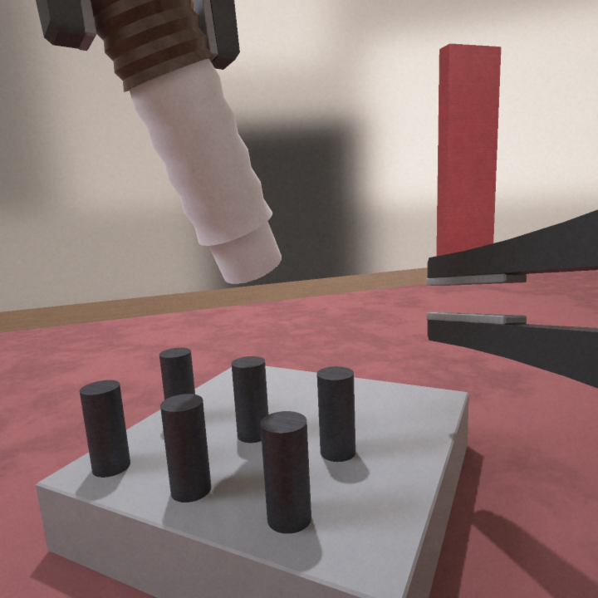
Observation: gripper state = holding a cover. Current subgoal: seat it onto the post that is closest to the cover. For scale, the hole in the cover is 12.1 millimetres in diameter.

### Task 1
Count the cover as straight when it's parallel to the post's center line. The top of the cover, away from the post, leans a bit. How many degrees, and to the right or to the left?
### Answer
18° to the left
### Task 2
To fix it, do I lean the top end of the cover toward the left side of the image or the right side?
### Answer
Right side
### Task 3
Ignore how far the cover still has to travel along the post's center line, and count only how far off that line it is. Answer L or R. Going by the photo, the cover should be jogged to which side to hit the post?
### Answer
L
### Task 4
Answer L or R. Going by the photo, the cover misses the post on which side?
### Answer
R
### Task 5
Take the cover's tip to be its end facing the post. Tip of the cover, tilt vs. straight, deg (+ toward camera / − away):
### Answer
-14°
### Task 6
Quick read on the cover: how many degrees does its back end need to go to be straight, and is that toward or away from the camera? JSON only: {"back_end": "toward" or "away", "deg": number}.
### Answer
{"back_end": "away", "deg": 14}
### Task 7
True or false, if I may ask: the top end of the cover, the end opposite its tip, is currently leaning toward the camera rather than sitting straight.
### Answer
True
